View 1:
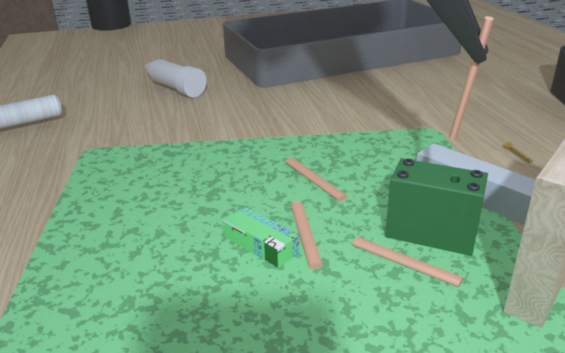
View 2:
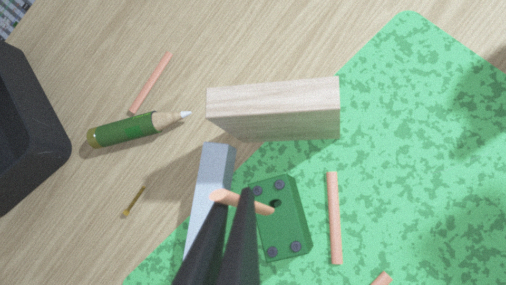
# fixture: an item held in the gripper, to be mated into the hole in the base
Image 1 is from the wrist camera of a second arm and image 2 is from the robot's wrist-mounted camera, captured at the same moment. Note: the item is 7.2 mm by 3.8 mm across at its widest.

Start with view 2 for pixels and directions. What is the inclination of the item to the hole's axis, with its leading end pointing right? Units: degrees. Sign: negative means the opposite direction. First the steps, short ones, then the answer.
Leading end at (267, 211)
50 mm back along its center line: (228, 198)
If it were straight, that would be at (238, 214)
The difference has a component of 10.7 px left
At about 2.58 px/mm, that's 10.7 / 2.58 = 4.1 mm
Its rear end leans asin(4.1 / 50) = 5° that way, so its leading end points right
So: 5

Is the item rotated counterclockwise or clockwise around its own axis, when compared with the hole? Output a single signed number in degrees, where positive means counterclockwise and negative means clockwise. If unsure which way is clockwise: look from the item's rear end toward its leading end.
2

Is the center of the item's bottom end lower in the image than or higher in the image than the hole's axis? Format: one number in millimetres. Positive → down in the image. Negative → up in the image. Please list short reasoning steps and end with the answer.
Leading end at (267, 211), hole at (274, 203)
Gap along the axis ≈ 23.7 mm
Pushed straight in, it lands at (276, 210)
Its miss has a component of 6.9 px down in the image
Scale that way ≈ 1.75 px/mm
Offset = 6.9 / 1.75 = 3.9 mm
So: 3.9

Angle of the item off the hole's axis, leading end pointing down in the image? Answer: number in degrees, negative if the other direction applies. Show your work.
Leading end at (267, 211)
50 mm back along its center line: (228, 198)
If it were straight, that would be at (238, 214)
The difference has a component of 15.8 px up in the image
At about 2.77 px/mm, that's 15.8 / 2.77 = 5.7 mm
Its rear end leans asin(5.7 / 50) = 7° that way, so its leading end points down in the image
So: 7
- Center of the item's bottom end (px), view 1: (452, 136)
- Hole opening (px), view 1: (455, 178)
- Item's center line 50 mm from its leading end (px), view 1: (483, 37)
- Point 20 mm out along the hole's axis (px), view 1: (460, 144)
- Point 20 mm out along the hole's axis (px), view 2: (267, 203)
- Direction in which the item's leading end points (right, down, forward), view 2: [0.34, 0.29, 0.90]
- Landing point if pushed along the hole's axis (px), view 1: (446, 177)
